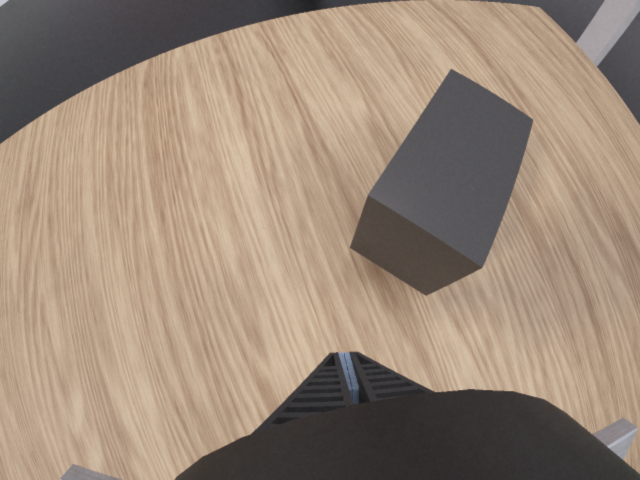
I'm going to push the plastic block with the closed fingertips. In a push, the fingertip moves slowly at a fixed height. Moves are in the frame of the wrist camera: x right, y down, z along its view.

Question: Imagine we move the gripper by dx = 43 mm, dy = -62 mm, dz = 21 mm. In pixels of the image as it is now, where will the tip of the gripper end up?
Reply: (441, 201)

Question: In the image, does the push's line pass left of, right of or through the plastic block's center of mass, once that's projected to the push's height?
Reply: Through it

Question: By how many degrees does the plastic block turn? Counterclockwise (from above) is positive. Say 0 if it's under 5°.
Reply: 0

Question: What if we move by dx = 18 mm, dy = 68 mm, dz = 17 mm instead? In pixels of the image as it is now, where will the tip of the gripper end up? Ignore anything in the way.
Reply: (375, 473)

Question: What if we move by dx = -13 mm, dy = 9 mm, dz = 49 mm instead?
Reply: (311, 346)

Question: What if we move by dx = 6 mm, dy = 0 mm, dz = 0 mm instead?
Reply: (361, 365)

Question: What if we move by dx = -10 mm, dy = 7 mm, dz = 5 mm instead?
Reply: (315, 378)
